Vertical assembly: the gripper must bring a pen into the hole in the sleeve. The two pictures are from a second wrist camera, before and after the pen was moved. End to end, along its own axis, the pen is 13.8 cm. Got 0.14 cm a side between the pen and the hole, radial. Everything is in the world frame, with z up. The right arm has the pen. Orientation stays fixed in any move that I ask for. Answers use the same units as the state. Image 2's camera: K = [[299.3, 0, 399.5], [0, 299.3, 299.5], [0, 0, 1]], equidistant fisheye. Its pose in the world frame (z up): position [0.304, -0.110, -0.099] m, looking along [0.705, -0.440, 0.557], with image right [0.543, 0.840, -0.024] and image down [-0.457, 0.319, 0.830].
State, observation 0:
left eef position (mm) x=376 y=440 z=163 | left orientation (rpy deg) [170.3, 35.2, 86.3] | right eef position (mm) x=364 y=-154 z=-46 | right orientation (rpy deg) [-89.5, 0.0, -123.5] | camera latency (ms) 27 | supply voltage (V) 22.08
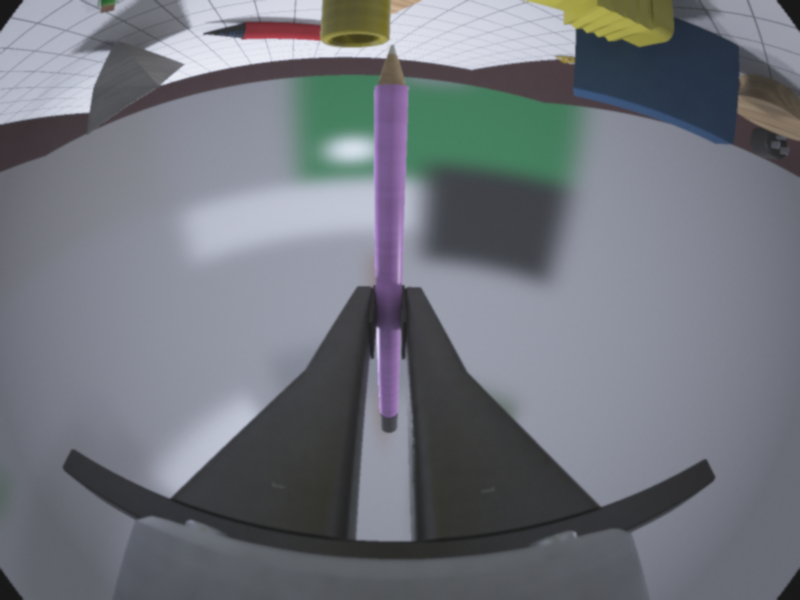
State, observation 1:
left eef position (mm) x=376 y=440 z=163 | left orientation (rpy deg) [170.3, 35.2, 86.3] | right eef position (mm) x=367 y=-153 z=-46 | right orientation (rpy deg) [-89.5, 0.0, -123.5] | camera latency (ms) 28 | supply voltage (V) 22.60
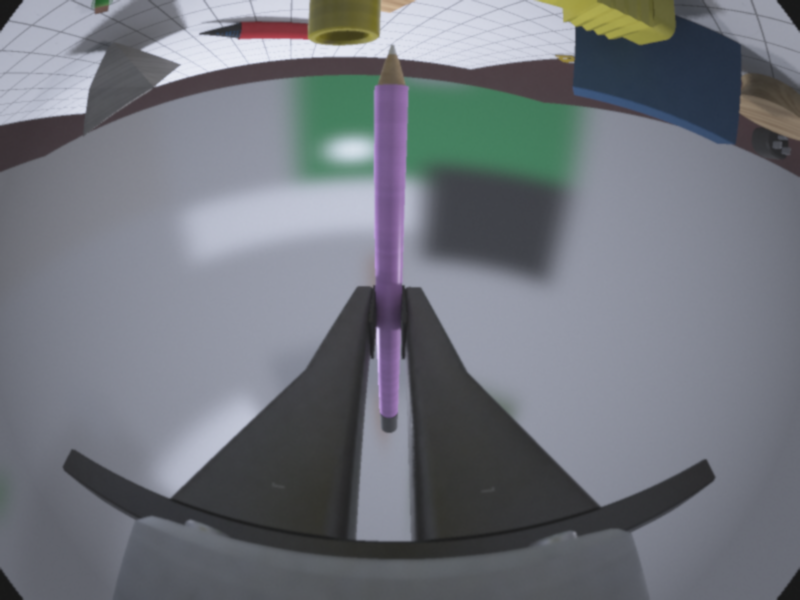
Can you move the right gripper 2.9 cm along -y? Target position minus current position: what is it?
x=0 y=-29 z=0

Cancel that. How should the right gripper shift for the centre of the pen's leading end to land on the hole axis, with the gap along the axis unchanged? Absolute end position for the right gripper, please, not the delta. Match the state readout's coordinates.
x=356 y=-158 z=-46
